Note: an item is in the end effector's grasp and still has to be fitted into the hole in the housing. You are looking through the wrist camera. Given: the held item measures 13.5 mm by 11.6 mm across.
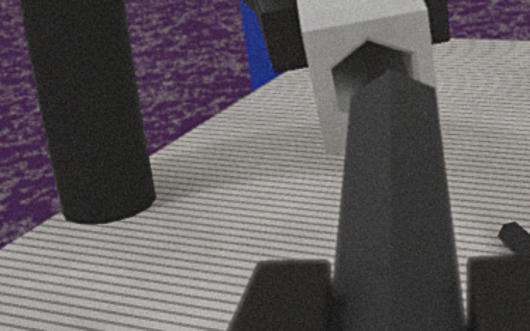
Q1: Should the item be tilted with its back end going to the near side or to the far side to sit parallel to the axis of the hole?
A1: Far side

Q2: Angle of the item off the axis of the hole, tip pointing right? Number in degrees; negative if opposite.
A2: 6
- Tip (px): (395, 114)
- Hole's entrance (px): (375, 84)
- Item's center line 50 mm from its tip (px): (399, 299)
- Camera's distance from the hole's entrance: 15.3 cm
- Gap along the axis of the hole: 10.9 mm
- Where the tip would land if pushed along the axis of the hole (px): (385, 83)
